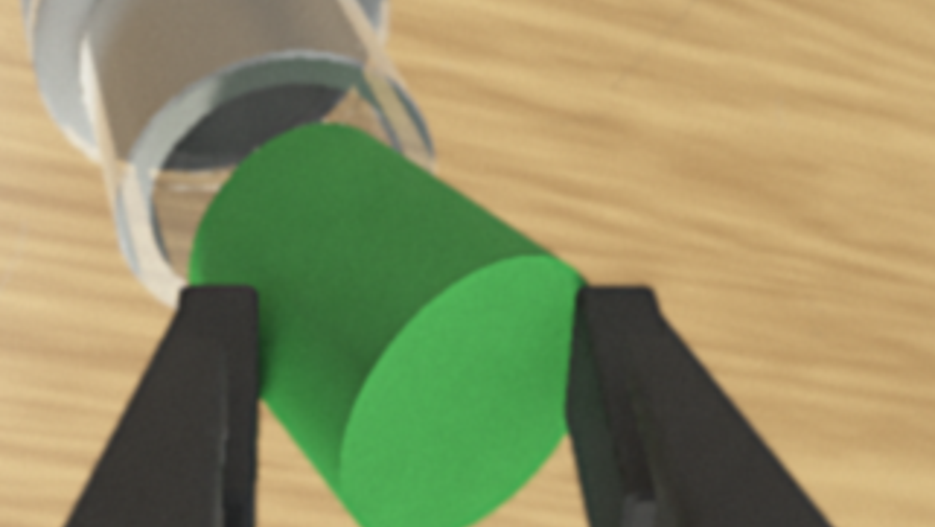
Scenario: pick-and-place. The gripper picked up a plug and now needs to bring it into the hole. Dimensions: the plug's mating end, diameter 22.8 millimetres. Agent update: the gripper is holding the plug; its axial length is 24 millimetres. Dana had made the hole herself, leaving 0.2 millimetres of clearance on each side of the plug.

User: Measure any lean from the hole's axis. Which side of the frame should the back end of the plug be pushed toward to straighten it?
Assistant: Left
